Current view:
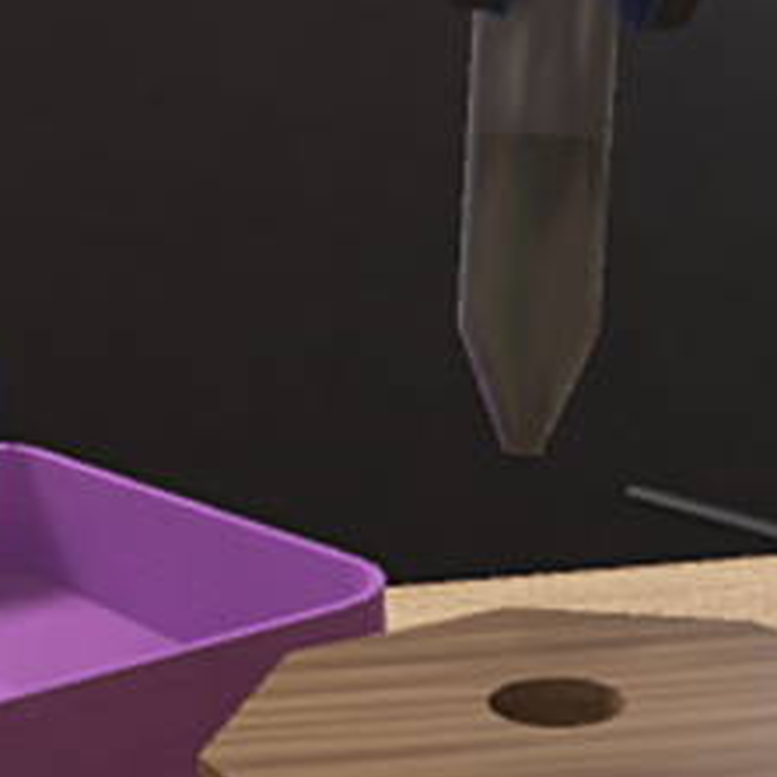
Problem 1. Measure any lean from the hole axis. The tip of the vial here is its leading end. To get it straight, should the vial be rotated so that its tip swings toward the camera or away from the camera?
Away from the camera

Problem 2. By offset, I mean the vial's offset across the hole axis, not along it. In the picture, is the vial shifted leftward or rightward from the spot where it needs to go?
It's shifted leftward.

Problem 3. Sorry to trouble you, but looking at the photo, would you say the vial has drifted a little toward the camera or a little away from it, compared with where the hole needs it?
away

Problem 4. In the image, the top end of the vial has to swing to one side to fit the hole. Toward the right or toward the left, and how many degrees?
Toward the left, 3°

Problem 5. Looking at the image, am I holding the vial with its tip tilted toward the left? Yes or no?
Yes
